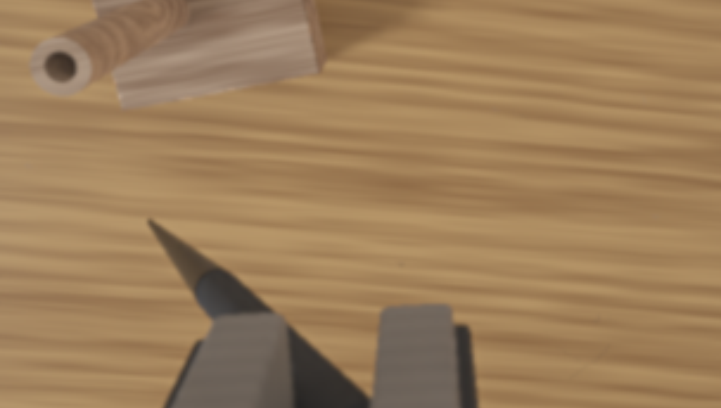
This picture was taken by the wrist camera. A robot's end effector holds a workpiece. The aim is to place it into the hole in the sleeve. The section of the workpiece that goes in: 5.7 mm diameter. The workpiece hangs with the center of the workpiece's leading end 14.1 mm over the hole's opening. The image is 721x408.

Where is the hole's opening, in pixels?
x=60, y=67

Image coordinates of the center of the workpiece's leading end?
x=149, y=221

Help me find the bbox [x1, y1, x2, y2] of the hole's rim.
[44, 51, 77, 82]

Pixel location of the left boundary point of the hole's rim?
x=44, y=67

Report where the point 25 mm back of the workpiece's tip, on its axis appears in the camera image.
x=177, y=250

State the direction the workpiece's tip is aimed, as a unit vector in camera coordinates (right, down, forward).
[-0.49, -0.03, 0.87]

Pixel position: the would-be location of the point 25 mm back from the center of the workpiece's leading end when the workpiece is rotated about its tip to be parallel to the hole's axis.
x=102, y=281

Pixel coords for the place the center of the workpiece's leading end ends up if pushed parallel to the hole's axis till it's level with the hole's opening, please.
x=170, y=195

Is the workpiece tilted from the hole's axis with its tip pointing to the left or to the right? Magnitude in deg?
26° left

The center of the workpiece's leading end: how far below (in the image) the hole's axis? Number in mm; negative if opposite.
26.3

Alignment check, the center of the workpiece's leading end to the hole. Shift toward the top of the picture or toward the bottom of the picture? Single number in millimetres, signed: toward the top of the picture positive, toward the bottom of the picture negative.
26.3

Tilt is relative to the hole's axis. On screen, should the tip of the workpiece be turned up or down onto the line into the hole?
up
